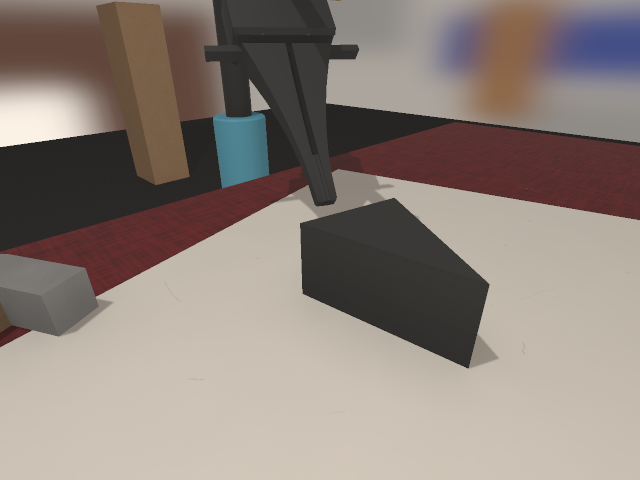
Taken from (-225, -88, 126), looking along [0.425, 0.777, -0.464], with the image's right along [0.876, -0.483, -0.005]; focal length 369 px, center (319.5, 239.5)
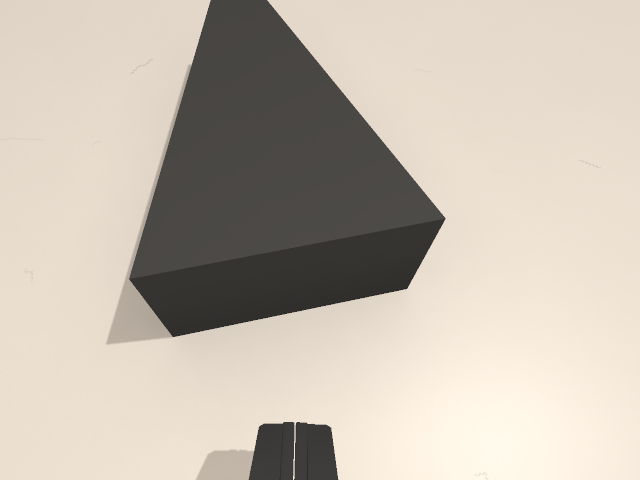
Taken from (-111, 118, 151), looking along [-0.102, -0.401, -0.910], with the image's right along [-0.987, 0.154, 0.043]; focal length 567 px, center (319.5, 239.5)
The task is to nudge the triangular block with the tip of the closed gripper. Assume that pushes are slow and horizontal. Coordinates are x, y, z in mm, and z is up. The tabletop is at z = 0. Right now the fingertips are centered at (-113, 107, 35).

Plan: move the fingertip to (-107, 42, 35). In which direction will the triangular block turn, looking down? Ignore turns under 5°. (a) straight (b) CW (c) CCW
b

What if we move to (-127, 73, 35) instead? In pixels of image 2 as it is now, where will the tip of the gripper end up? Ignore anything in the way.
(336, 265)

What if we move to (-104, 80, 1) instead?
(244, 345)
